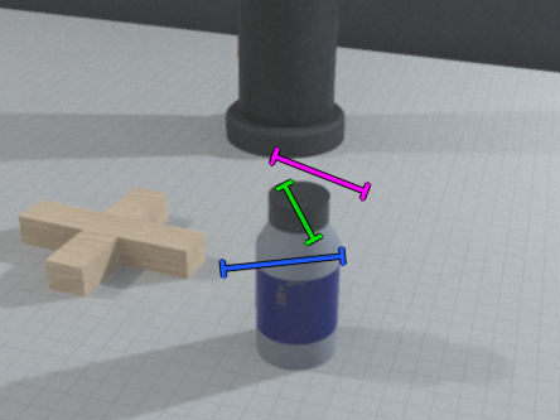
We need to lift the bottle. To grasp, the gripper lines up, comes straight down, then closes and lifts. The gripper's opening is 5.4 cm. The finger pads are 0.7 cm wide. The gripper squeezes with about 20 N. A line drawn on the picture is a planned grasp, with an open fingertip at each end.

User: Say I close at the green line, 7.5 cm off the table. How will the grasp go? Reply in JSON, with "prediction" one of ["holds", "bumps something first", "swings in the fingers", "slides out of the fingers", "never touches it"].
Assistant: {"prediction": "holds"}
